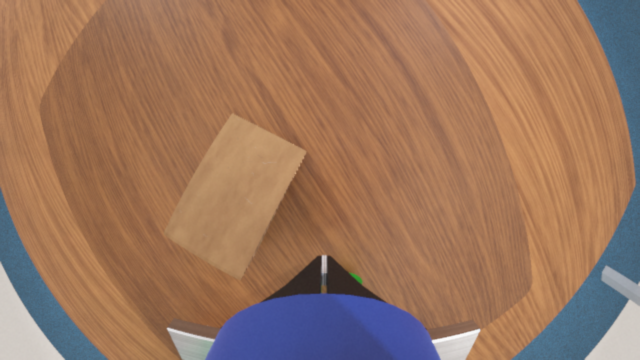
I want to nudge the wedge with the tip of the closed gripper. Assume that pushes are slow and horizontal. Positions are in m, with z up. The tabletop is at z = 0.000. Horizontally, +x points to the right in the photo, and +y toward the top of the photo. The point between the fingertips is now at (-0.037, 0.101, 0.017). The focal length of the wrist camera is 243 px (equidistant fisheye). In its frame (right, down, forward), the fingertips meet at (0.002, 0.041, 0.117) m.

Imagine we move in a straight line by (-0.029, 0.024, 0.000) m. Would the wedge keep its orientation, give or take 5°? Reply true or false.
false

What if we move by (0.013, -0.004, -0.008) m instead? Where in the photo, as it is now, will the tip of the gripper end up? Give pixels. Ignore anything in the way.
(348, 259)

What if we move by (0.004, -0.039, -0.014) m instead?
(330, 303)

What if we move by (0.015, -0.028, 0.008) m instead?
(352, 313)

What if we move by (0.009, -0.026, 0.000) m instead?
(340, 301)

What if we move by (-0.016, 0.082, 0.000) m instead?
(289, 89)
